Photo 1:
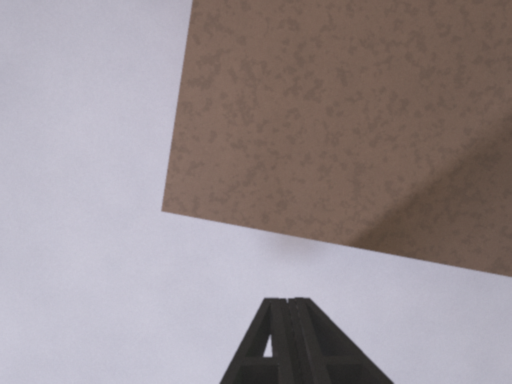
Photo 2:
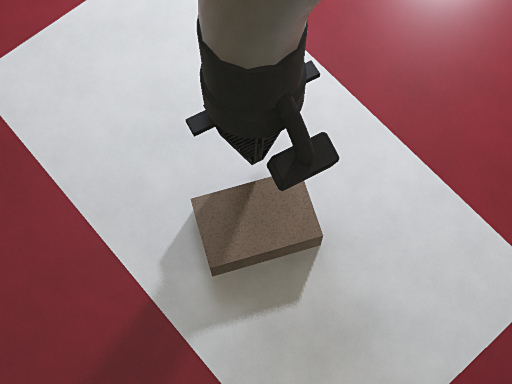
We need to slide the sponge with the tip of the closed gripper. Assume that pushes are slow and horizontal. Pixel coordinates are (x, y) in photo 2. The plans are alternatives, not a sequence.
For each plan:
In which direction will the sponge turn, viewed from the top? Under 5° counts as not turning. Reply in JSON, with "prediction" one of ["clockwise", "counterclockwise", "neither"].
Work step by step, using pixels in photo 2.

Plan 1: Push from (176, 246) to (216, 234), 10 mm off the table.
Center of mass: (256, 222)
The line of the push goes through the center of mass.
That leaves almost no lever to turn it.
Answer: {"prediction": "neither"}

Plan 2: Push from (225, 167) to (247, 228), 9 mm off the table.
Center of mass: (256, 222)
Looking along the push, its line passes 9 mm right of the center of mass.
Pushing on the right turns it counterclockwise.
Answer: {"prediction": "counterclockwise"}

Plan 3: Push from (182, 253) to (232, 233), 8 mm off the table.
Center of mass: (256, 222)
The line of the push goes through the center of mass.
That leaves almost no lever to turn it.
Answer: {"prediction": "neither"}

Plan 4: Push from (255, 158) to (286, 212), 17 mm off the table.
Center of mass: (256, 222)
Looking along the push, its line passes 28 mm left of the center of mass.
Pushing on the left turns it clockwise.
Answer: {"prediction": "clockwise"}

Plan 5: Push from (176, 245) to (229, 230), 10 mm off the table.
Center of mass: (256, 222)
The line of the push goes through the center of mass.
That leaves almost no lever to turn it.
Answer: {"prediction": "neither"}
